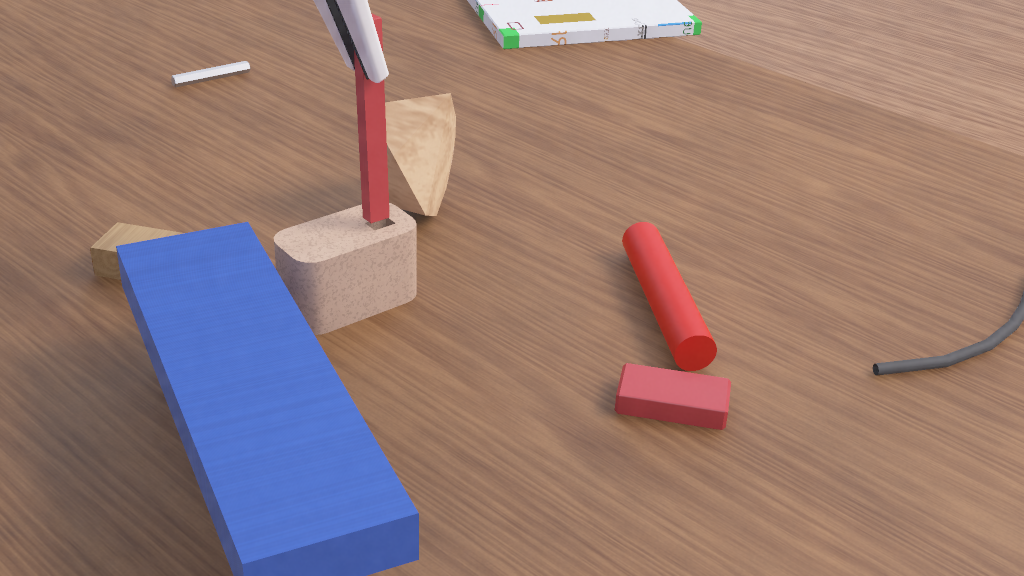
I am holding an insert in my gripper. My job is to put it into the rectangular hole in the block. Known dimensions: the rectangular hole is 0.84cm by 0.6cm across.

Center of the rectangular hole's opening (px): [380, 223]
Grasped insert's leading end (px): [376, 218]
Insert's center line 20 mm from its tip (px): [373, 163]
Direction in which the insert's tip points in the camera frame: [-0.01, 0.86, 0.51]
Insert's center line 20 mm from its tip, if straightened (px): [374, 163]
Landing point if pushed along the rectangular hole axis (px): [376, 224]
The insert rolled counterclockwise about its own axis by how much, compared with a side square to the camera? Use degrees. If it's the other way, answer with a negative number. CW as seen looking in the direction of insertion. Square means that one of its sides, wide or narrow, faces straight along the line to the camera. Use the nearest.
31
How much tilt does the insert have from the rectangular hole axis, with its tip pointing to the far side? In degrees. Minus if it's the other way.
-2
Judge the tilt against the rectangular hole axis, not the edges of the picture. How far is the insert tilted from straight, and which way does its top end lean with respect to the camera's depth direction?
2 degrees, top end away from the camera
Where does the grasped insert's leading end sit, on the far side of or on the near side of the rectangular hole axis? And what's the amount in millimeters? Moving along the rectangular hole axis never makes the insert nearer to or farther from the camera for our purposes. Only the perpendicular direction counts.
1 mm to the near side
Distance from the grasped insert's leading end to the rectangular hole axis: 2 mm
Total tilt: 2°
